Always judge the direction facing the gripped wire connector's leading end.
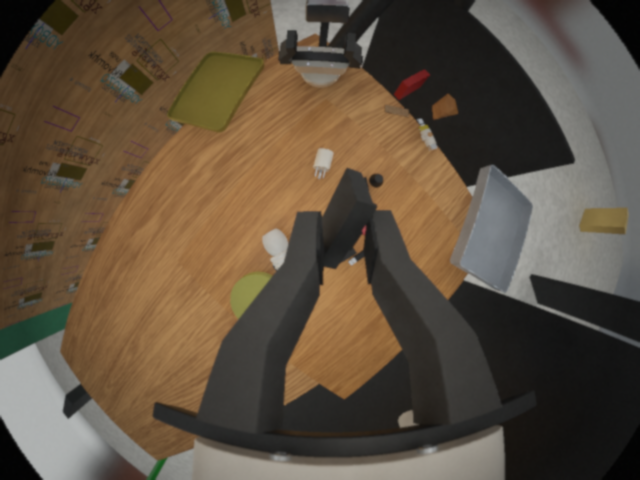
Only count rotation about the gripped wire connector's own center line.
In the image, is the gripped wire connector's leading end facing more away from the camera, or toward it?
Away
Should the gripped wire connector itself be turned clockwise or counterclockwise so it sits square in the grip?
Clockwise
